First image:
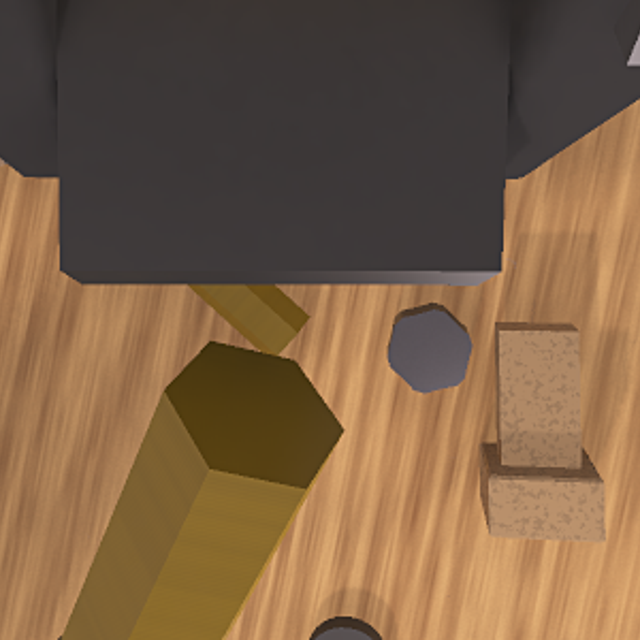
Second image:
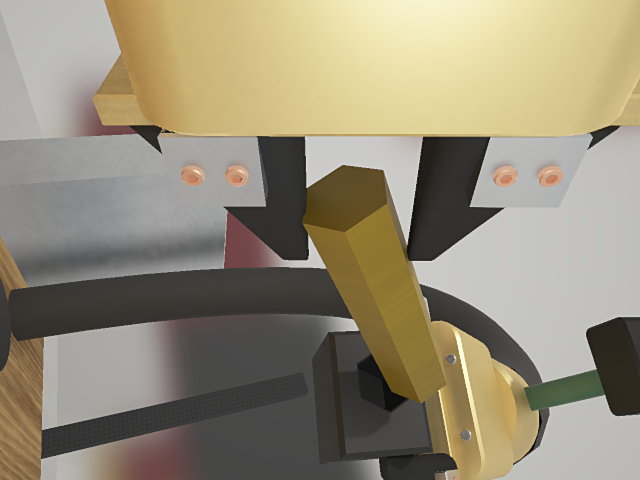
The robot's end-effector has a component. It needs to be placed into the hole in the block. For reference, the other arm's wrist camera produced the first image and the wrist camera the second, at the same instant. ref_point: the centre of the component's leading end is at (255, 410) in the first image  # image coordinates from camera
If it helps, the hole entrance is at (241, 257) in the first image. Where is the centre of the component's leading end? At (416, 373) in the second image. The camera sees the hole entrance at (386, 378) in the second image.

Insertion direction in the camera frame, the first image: [0.00, -0.99, -0.11]
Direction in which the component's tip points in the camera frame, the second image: [0.32, 0.64, 0.70]
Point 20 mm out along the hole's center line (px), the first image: (240, 419)
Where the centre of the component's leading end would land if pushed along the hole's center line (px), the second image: (403, 381)
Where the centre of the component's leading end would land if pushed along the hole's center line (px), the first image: (256, 270)
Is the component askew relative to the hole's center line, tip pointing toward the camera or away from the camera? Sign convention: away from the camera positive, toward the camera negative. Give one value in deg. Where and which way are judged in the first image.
-26
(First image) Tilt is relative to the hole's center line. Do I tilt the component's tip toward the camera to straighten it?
No.
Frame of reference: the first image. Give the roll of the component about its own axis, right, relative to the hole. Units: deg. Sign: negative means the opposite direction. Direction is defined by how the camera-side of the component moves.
+4
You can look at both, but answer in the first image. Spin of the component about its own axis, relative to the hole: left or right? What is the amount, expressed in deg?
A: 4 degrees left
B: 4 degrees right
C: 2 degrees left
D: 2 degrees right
B
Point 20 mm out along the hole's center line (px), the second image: (401, 367)
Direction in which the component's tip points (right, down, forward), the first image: [0.30, -0.80, -0.52]
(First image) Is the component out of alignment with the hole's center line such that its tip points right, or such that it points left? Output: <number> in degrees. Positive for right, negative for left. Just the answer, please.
+18
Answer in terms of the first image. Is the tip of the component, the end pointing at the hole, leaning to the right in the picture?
Yes
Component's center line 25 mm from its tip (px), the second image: (402, 338)
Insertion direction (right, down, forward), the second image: [-0.15, 0.44, 0.89]
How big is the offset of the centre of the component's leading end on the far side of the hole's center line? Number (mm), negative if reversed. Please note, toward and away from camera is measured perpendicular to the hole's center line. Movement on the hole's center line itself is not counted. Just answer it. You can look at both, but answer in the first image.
-6
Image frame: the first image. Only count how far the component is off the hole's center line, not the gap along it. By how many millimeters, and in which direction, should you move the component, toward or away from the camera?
6 mm away from the camera
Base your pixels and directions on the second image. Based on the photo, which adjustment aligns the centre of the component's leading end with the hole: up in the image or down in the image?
Up
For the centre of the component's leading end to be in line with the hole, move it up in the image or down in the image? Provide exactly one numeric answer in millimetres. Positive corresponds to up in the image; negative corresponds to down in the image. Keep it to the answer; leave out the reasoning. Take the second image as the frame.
+1
